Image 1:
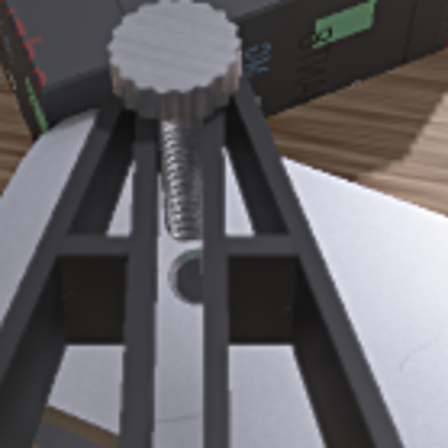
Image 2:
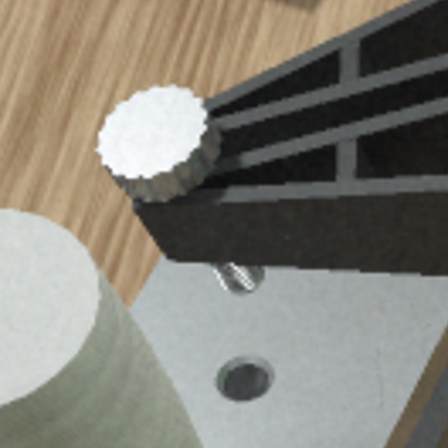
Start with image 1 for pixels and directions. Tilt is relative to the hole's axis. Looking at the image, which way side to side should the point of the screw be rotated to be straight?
Left
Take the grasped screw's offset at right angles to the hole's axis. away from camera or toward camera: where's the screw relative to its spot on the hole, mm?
toward camera, 4.6 mm
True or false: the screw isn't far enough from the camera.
True
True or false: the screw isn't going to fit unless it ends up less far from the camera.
False
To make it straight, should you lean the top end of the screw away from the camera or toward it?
toward
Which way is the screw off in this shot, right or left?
It's off to the left.
